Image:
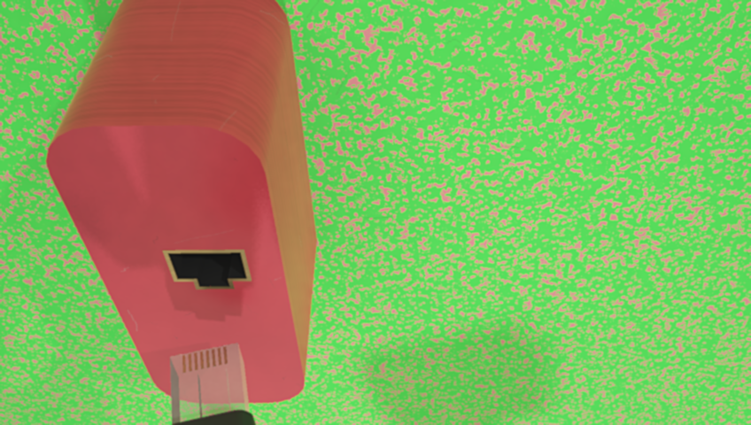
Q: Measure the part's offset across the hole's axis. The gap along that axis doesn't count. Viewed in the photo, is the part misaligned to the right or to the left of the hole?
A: Right
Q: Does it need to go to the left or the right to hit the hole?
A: left
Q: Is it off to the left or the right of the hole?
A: right
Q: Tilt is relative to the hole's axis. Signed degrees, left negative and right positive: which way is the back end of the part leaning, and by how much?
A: +13°
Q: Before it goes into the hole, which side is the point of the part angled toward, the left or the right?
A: It's angled toward the left.
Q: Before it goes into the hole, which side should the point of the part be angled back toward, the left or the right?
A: It should be angled back toward the right.
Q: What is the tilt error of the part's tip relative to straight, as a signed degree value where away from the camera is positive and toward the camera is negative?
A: +5°
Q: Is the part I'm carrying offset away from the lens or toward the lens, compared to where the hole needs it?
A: It's offset away from the lens.
